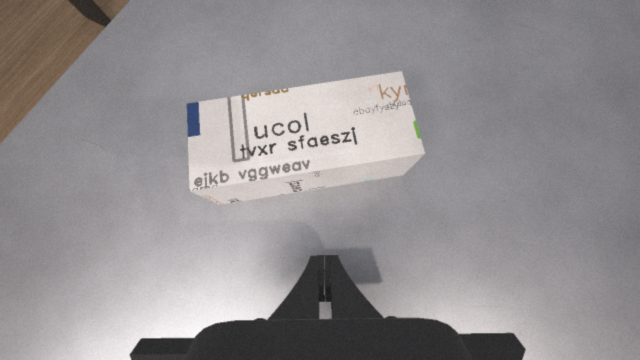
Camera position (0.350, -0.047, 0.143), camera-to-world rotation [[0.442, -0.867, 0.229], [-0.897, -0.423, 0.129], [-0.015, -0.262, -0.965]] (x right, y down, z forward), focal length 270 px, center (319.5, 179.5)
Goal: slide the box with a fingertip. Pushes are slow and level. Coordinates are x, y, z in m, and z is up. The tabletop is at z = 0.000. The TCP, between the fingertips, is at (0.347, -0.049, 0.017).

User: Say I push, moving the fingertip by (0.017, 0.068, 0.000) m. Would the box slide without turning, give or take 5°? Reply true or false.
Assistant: false
